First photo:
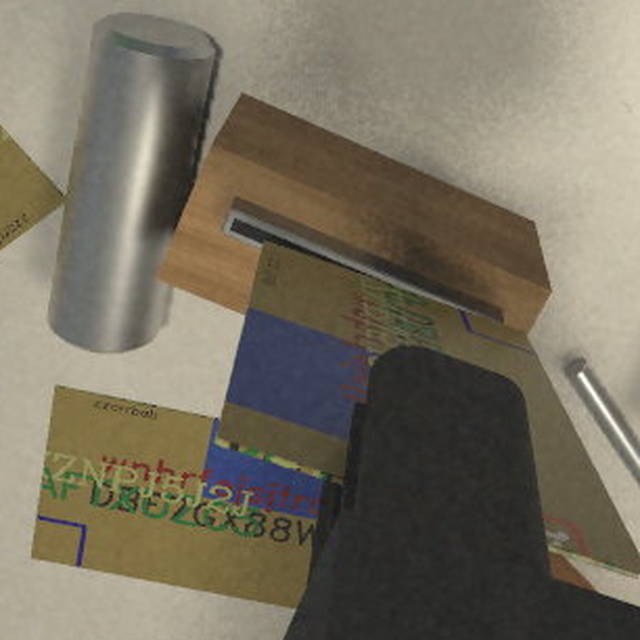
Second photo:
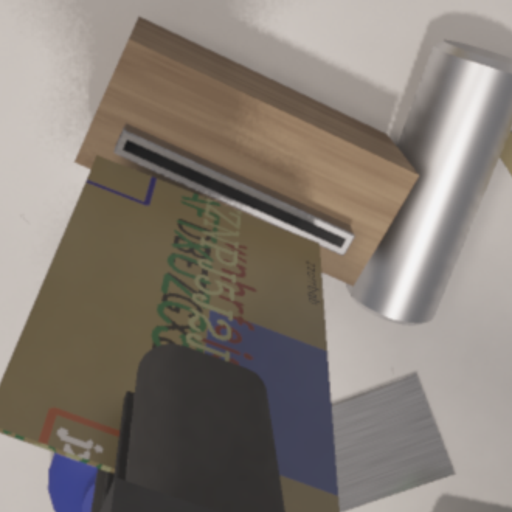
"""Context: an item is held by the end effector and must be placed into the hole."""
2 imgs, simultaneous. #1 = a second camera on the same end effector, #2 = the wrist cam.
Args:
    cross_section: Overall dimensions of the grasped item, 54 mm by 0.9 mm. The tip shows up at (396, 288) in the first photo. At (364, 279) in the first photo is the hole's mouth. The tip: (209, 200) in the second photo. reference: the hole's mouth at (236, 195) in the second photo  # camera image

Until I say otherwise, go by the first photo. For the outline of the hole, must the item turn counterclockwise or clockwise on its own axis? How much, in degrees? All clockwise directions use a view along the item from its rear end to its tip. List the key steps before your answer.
Across its tip, its midline runs from (270, 244) to (517, 331)
Matched to the hole, that would run from (273, 237) to (514, 337)
So it's rolled about 3° counterclockwise
=> 3° clockwise
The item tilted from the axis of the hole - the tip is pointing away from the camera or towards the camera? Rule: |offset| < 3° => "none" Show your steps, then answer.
If it were straight, the item would be seen about 26° from end-on
It's seen about 18° from end-on
Its rear end leans 26 - 18 = 8° towards the camera, so its tip points away from the camera
=> away
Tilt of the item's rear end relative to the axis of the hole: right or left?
right
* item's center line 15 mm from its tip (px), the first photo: (401, 313)
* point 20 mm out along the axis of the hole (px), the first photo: (359, 328)
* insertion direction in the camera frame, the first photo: [-0.01, -0.35, 0.94]
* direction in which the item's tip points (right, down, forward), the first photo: [-0.09, -0.21, 0.97]
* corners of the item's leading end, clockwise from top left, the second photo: (102, 156), (314, 240), (312, 243), (101, 160)
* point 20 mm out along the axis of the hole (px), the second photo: (240, 226)
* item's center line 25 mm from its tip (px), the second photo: (200, 259)
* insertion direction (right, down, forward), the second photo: [0.01, -0.35, 0.94]
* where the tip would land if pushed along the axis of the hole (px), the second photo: (208, 195)
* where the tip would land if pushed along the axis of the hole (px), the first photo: (397, 279)
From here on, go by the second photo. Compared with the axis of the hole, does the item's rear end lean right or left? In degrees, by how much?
6° left
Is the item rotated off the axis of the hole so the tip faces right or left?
right
